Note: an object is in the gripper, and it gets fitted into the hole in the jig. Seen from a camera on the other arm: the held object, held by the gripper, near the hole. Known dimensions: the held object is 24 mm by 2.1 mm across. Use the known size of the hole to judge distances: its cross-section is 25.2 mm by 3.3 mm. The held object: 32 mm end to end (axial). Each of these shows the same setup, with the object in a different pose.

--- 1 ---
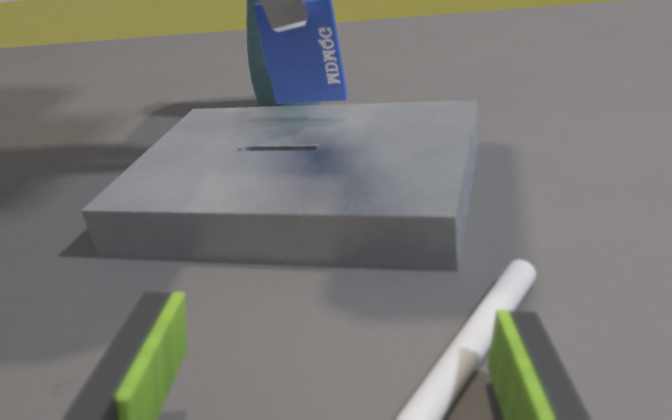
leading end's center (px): (311, 100)
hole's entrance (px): (276, 147)
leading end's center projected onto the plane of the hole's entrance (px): (314, 119)
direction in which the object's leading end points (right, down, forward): [0.16, 0.82, 0.54]

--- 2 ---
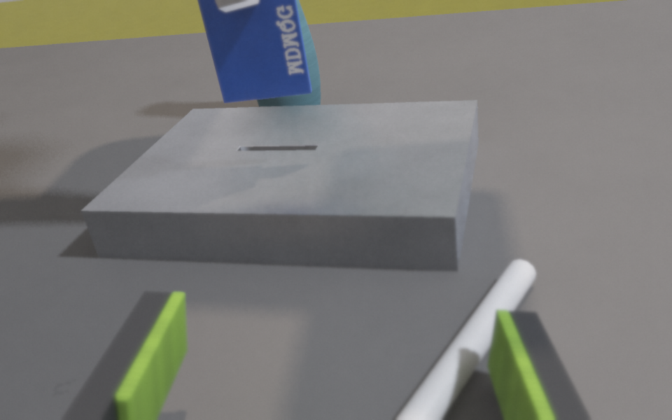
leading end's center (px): (267, 97)
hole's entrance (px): (276, 147)
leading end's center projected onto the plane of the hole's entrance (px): (281, 164)
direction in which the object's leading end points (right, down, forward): [0.14, 0.82, 0.55]

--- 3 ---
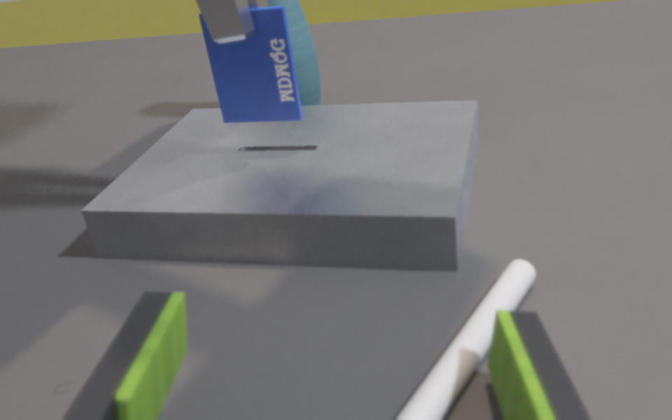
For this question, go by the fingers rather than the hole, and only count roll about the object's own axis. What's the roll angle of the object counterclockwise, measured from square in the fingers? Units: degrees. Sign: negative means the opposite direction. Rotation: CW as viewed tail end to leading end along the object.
11.9
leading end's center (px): (263, 120)
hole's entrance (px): (276, 147)
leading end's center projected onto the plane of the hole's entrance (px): (269, 151)
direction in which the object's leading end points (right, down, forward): [0.13, 0.85, 0.50]
